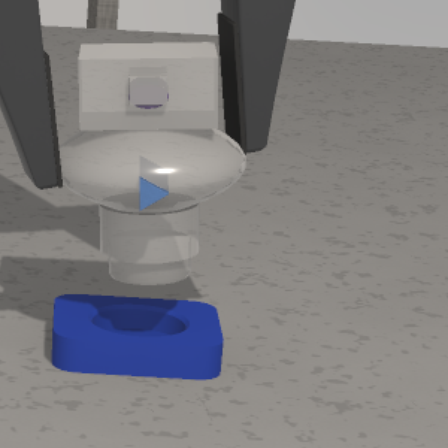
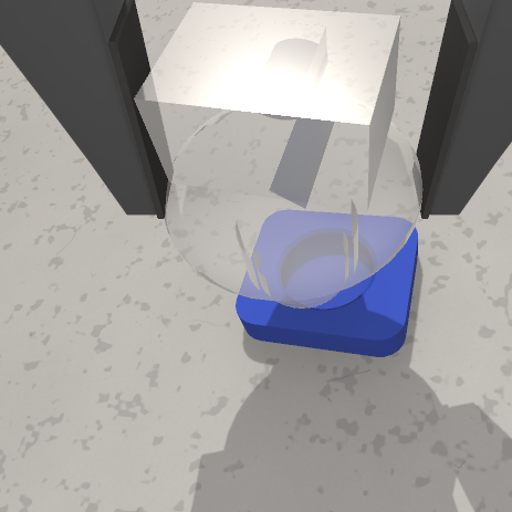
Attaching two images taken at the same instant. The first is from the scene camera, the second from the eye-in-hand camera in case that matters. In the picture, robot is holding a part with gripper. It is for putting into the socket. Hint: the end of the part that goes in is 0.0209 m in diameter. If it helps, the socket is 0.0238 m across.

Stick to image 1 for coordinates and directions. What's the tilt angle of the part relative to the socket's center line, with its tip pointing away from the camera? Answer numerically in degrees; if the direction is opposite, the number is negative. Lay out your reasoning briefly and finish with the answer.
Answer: If it were straight, the part would be seen about 73° from end-on
It's seen about 74° from end-on
Its back end leans 74 - 73 = 1° farther from the camera, so its tip points closer to the camera
=> -1
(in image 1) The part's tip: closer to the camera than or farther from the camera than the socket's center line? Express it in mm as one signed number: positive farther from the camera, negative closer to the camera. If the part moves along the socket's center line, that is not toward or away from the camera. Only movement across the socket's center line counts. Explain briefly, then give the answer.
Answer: Image 1: tip at [149, 274], socket at [139, 320]
Image 2: tip at [303, 271], socket at [326, 266]
Let g be the gap along the axis, d the offset away from image 1's camera, and s the offset to the right in image 1
s ≈ 1.8 mm
In image 1 it looks 11.8 mm out along the axis: 0.95 g + 0.31 d = 11.8
In image 2 it looks 0.1 mm out along the axis: 0.59 g - 0.73 d + 0.34 s = 0.1
Solving: g = 9.6 mm, d = 8.5 mm
=> 8.5
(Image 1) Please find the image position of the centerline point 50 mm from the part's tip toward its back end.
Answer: [148, 79]
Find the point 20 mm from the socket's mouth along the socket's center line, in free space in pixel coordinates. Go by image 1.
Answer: [145, 243]
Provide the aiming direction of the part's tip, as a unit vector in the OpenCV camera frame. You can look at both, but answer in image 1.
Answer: [0.02, 0.95, 0.31]
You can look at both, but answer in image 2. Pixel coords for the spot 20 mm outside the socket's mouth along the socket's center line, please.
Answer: [314, 214]
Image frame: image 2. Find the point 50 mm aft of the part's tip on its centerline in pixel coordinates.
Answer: [276, 96]
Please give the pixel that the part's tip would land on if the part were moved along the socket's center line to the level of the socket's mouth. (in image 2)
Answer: [310, 293]
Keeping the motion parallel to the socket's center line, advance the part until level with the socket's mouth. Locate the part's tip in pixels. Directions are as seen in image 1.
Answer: [146, 310]
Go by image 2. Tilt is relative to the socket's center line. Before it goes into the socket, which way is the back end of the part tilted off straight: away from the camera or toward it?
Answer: The back end is tilted 3° toward the camera.
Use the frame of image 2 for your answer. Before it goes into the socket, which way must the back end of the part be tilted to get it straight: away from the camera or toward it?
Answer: The back end must be tilted 3° away from the camera.
